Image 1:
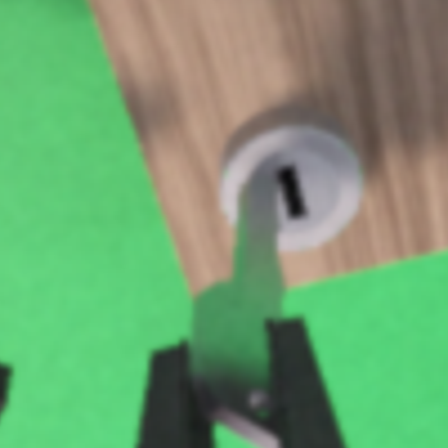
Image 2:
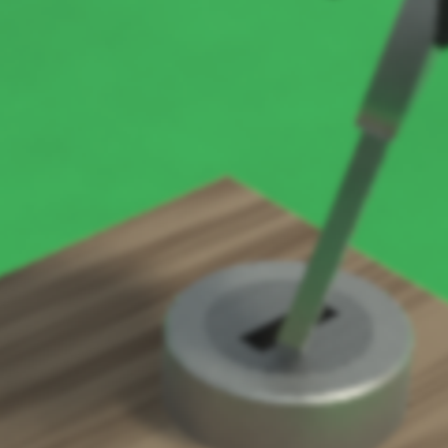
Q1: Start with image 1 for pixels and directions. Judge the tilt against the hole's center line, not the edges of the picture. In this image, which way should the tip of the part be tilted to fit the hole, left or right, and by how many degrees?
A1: Left, 8 degrees
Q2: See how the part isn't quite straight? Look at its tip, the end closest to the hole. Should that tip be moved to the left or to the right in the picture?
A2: Left
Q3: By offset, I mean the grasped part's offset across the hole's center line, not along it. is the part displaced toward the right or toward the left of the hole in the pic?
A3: toward the left
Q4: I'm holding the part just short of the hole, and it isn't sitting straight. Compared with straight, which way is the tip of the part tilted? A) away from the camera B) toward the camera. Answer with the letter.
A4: B
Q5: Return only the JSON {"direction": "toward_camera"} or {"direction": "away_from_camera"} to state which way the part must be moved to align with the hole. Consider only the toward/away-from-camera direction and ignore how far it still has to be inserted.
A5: {"direction": "away_from_camera"}
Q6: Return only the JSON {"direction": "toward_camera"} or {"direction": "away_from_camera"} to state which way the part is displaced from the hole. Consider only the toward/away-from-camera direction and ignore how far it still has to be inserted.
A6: {"direction": "toward_camera"}
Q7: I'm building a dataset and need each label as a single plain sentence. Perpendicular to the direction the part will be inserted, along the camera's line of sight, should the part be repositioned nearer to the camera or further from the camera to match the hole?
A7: It should be repositioned further from the camera.
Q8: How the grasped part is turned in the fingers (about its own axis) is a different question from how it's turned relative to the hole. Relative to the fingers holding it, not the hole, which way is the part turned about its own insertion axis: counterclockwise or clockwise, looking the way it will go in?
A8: Counterclockwise
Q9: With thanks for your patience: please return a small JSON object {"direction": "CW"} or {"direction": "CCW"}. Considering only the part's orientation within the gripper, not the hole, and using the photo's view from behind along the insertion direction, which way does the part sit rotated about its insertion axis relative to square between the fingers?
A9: {"direction": "CCW"}
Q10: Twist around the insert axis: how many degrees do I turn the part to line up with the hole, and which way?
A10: 31°, clockwise
